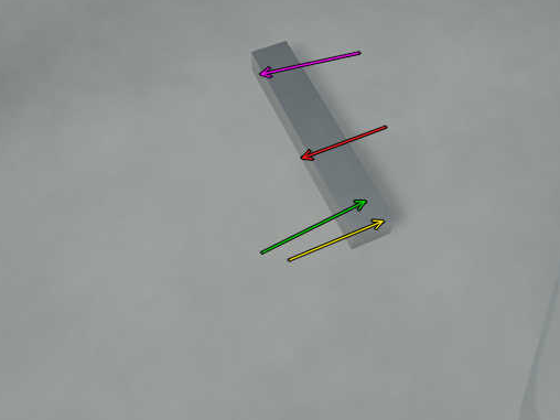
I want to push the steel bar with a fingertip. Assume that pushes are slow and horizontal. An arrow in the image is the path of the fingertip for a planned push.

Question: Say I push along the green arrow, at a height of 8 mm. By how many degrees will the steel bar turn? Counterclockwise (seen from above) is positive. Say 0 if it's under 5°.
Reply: 20
